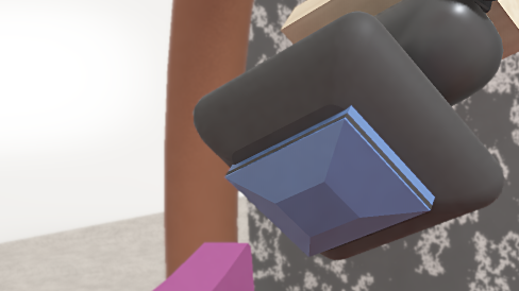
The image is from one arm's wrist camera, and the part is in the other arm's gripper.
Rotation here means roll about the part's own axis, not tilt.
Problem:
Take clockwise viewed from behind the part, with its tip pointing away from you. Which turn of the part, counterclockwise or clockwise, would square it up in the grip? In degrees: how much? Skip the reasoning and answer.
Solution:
clockwise, 14°
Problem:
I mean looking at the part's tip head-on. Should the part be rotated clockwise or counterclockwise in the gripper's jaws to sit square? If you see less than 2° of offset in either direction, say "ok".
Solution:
counterclockwise
